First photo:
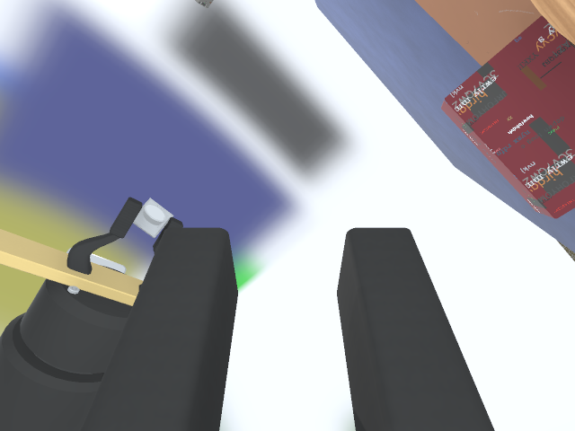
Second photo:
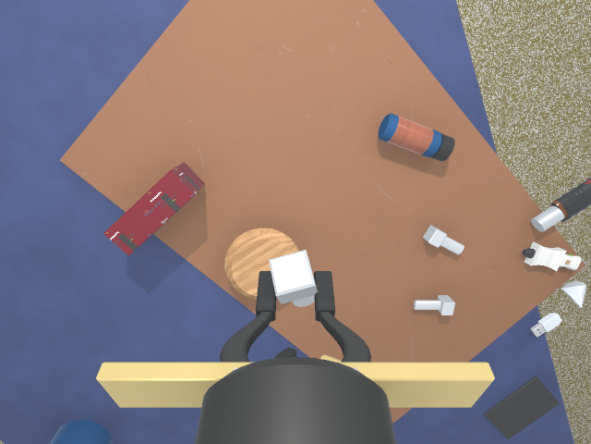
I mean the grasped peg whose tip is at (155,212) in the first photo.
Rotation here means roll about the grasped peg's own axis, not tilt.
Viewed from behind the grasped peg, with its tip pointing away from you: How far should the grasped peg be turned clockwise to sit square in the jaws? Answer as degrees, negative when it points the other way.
13
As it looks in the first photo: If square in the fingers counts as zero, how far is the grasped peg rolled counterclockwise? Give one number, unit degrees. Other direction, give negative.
-13
